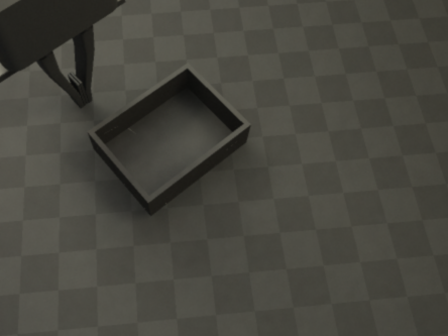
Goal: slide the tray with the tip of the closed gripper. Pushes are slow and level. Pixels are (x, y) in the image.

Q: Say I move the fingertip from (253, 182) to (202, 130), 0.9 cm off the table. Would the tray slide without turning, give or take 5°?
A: No.
